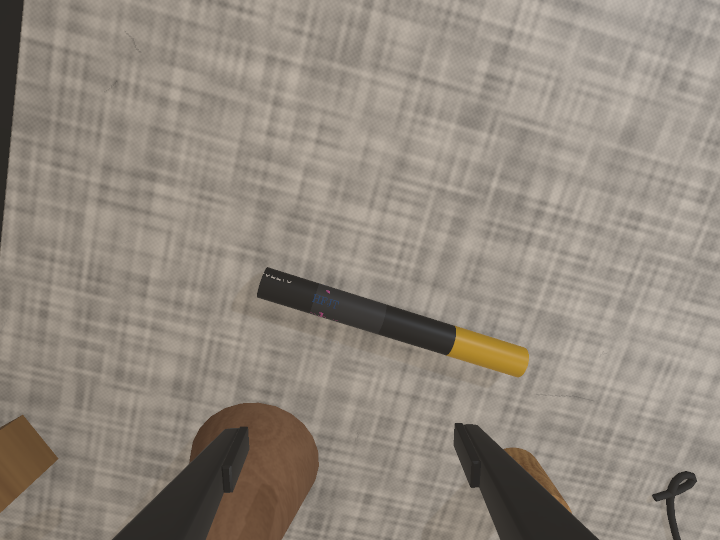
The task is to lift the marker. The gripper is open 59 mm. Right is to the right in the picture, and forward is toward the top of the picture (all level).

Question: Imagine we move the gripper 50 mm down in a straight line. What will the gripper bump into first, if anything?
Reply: Nothing
